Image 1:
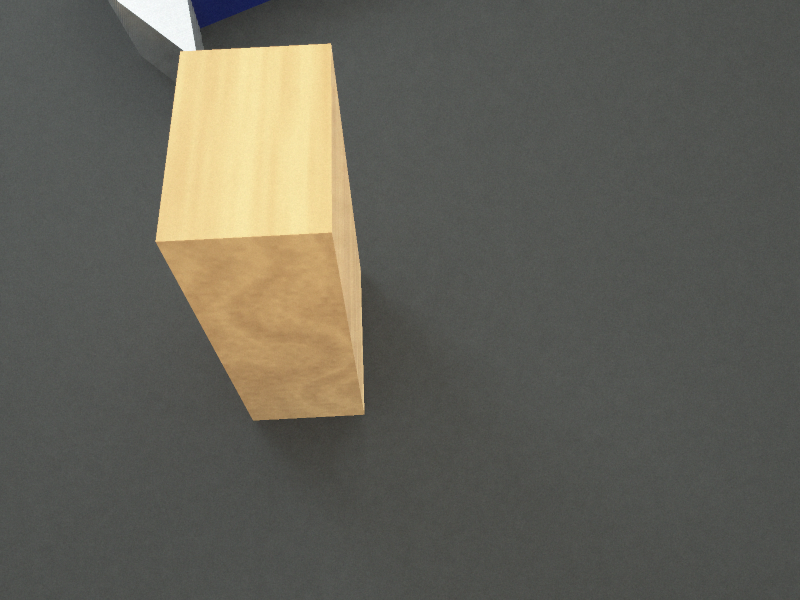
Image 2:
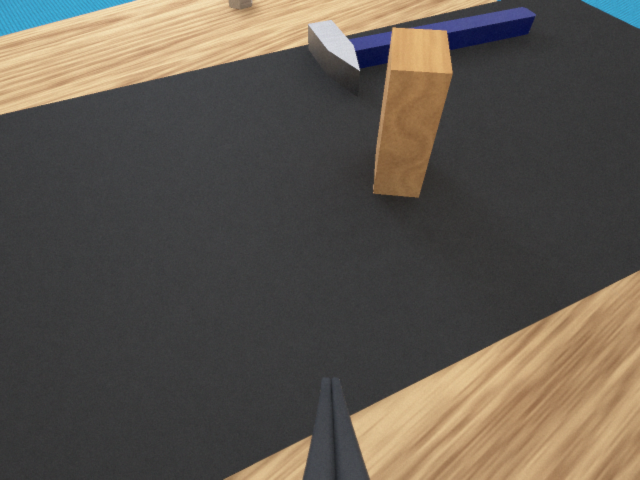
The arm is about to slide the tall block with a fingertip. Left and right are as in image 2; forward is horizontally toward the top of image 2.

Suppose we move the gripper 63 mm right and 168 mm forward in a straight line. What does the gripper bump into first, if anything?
The tall block
